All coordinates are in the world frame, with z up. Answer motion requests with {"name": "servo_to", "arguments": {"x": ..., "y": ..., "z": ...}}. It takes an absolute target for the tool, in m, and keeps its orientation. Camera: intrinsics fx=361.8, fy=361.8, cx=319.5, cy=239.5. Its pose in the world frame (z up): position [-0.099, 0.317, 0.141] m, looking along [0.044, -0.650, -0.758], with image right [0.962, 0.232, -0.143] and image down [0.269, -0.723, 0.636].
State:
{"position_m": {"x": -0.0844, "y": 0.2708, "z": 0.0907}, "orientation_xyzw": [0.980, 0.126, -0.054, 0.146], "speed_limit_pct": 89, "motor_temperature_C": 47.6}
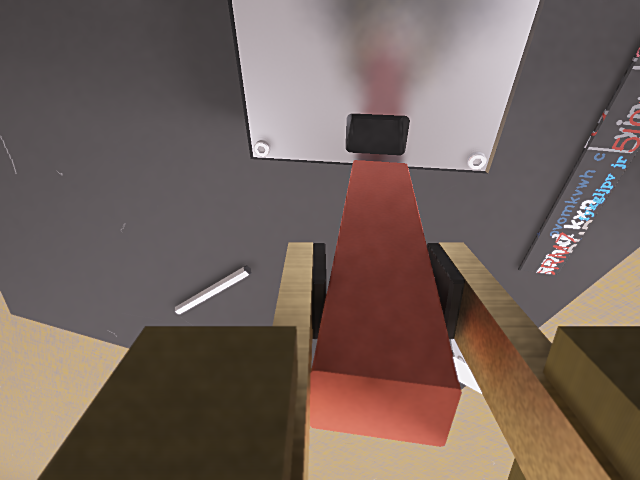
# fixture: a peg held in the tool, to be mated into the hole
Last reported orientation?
[0.980, 0.126, -0.054, 0.146]
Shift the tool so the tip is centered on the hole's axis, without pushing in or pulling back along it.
{"name": "servo_to", "arguments": {"x": -0.0889, "y": 0.2811, "z": 0.0907}}
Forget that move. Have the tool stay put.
{"name": "servo_to", "arguments": {"x": -0.0844, "y": 0.2708, "z": 0.0907}}
